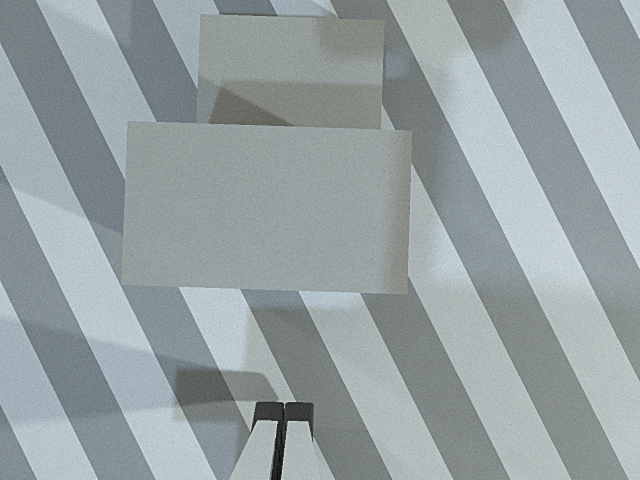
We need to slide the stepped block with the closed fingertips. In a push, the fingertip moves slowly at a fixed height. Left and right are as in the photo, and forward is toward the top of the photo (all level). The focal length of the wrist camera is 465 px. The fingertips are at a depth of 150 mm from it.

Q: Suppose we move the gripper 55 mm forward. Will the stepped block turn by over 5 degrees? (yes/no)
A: no

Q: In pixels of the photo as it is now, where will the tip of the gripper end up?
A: (286, 241)

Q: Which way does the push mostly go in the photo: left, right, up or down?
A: up

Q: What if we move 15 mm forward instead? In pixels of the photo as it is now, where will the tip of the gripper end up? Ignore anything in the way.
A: (285, 364)
